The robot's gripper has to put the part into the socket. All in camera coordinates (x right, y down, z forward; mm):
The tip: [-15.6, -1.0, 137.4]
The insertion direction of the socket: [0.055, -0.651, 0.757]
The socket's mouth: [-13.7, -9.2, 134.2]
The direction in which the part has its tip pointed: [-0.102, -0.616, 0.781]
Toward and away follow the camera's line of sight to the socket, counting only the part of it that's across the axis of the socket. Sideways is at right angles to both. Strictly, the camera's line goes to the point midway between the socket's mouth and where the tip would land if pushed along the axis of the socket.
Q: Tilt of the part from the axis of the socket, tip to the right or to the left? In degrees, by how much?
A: 8° left
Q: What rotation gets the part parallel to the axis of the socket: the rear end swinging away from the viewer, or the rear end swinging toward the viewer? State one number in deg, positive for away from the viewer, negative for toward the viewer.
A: 5
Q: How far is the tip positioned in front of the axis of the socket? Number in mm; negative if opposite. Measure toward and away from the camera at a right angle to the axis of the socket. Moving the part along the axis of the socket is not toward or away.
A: -8.4
